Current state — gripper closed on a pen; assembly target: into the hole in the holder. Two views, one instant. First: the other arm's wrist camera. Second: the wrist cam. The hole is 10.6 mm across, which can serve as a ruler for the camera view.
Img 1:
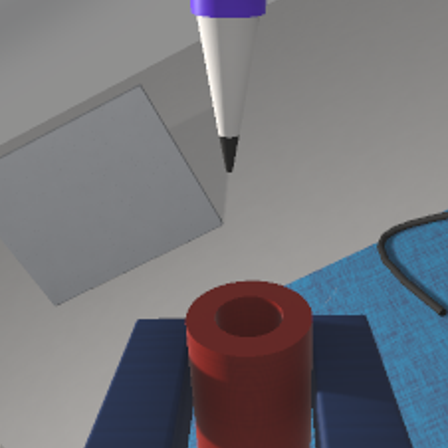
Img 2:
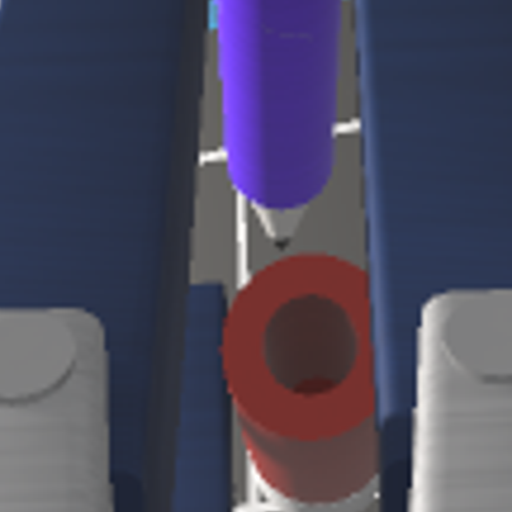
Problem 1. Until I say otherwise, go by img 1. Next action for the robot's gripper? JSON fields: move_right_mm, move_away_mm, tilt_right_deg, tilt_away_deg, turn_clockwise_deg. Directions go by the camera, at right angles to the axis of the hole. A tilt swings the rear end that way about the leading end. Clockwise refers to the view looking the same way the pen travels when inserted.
{"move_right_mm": 1.9, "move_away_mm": -4.8, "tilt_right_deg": -2, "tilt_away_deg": -5, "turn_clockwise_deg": 0}
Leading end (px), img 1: (229, 171)
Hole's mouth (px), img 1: (249, 315)
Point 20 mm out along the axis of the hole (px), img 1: (244, 201)
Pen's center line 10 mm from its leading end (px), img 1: (228, 102)
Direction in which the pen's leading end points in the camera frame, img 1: [-0.01, 0.89, 0.45]
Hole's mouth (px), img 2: (310, 344)
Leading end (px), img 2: (281, 245)
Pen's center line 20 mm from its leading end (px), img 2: (280, 166)
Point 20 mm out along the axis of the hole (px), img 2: (305, 298)
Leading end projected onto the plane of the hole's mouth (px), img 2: (288, 301)
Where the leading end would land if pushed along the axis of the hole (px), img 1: (235, 298)

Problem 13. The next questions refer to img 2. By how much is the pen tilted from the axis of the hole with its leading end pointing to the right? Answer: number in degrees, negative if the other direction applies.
-2
